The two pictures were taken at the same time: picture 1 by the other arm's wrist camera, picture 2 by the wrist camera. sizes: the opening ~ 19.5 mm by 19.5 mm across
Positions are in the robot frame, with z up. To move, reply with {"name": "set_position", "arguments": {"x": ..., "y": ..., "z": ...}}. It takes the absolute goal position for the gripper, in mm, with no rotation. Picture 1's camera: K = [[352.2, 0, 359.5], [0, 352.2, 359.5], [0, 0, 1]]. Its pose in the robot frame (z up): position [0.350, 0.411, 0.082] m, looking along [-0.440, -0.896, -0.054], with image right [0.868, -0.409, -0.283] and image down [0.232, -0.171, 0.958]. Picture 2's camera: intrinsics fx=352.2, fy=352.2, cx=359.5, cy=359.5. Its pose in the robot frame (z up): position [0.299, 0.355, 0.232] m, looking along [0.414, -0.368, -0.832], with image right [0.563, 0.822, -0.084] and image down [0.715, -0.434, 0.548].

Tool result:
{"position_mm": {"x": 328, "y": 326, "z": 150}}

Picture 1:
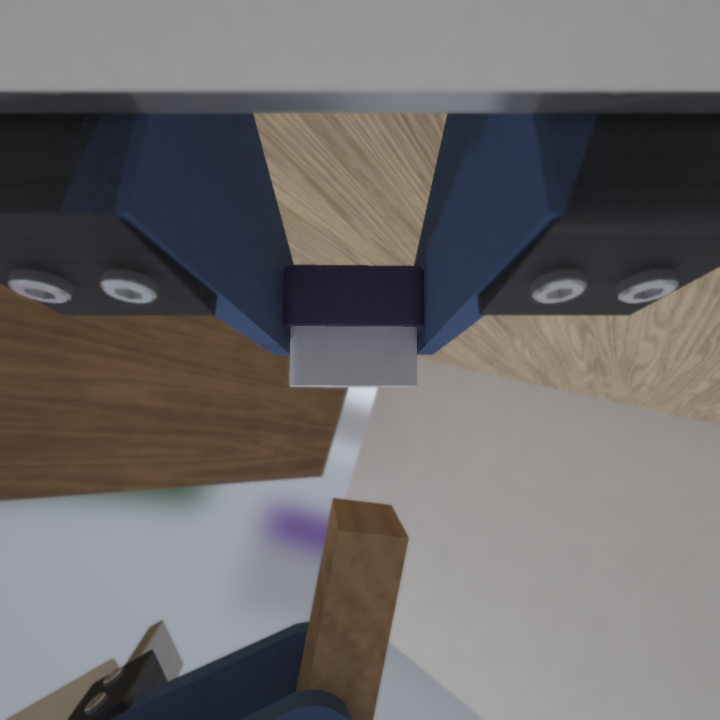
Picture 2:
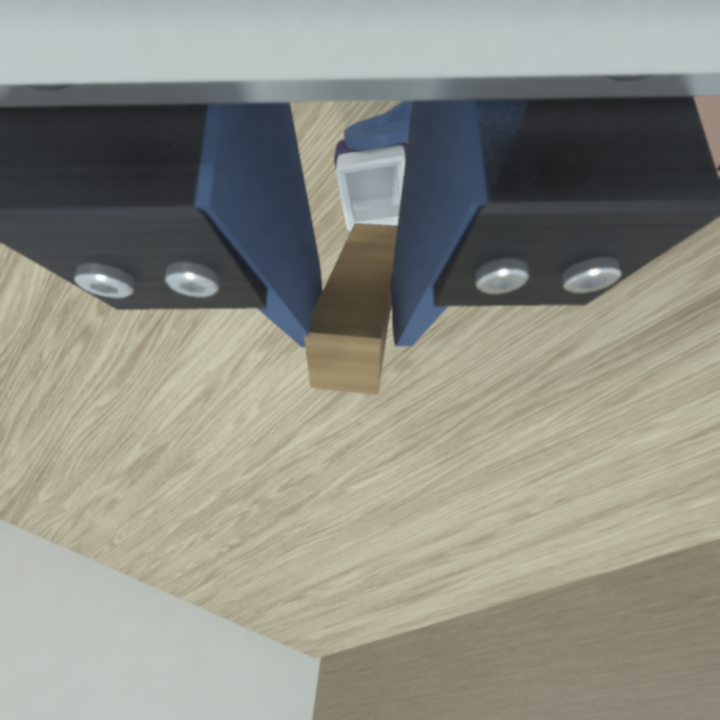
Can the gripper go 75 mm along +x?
{"name": "set_position", "arguments": {"x": 403, "y": 326, "z": 150}}

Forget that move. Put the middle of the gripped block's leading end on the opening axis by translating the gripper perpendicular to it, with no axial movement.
{"name": "set_position", "arguments": {"x": 325, "y": 327, "z": 151}}
